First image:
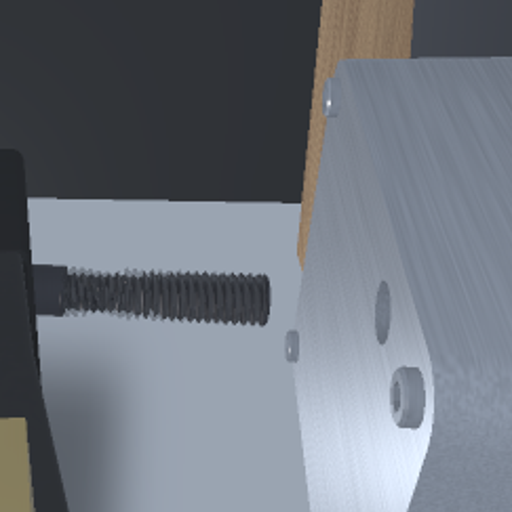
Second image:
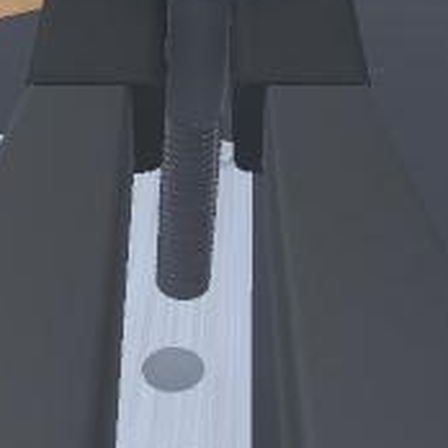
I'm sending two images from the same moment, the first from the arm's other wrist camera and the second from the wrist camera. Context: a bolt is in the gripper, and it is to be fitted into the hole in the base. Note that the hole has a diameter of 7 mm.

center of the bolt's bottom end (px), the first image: [265, 300]
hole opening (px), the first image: [382, 312]
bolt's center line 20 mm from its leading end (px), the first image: [82, 291]
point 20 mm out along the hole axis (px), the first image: [191, 304]
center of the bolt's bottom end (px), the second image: [182, 282]
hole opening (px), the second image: [173, 368]
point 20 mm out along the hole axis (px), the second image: [171, 220]
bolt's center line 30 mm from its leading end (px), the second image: [197, 37]
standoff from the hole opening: 12.1 mm
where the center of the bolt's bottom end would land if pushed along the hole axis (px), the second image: [183, 369]
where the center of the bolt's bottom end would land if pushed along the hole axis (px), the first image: [384, 305]
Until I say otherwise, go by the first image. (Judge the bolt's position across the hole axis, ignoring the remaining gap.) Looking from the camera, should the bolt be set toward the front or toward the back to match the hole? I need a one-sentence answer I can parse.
It should be set toward the back.
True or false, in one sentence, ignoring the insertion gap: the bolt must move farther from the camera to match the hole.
True, it must move farther from the camera.
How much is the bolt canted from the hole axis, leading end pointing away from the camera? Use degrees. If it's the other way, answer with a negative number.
5
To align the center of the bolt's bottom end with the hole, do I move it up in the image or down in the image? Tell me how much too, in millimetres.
down, 0.8 mm
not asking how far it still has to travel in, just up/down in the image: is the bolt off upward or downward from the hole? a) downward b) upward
b
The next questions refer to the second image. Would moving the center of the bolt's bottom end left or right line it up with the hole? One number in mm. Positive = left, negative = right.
1.2
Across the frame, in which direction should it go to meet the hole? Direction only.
left
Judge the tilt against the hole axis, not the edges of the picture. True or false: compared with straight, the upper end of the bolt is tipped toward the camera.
True
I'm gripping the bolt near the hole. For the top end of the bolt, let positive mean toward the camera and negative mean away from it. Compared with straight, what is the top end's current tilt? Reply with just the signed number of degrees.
4
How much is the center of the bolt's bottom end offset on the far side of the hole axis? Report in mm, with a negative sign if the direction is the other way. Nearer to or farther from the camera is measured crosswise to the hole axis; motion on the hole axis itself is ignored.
-0.2
